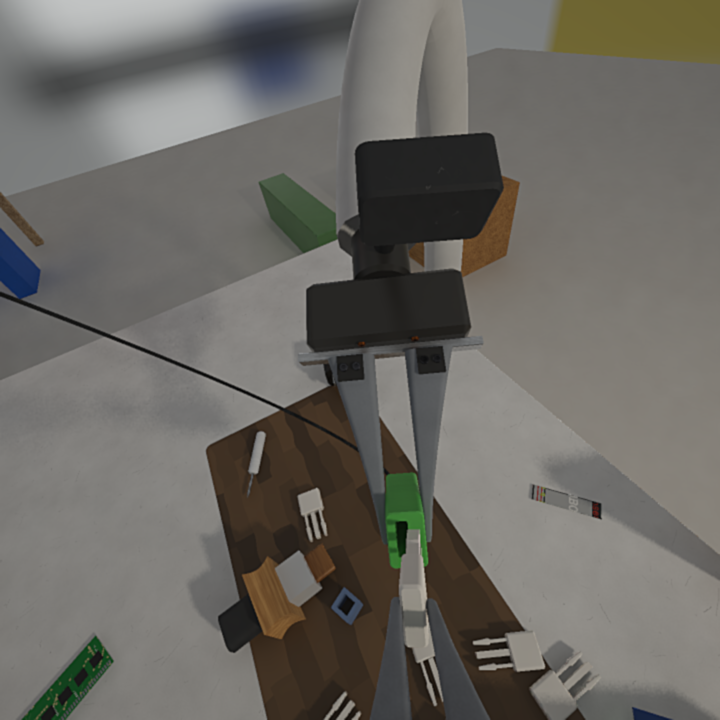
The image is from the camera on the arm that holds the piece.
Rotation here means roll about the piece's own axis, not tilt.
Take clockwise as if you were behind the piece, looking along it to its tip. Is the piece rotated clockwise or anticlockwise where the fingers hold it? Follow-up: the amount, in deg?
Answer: 8 deg anticlockwise
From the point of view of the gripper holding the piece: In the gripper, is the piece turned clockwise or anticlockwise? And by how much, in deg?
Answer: 8 deg anticlockwise
